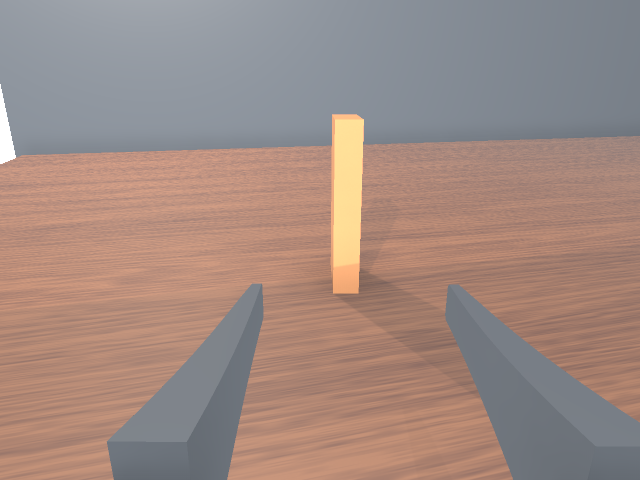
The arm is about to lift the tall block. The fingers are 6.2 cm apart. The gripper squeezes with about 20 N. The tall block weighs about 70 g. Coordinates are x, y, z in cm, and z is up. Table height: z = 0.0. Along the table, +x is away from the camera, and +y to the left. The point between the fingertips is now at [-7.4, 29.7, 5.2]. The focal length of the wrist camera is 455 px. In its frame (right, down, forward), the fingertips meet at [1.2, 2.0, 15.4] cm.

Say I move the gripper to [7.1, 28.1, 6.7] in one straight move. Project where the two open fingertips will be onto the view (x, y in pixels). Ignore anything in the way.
[314, 175] and [413, 175]

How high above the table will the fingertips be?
6.7 cm

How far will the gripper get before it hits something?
All the way
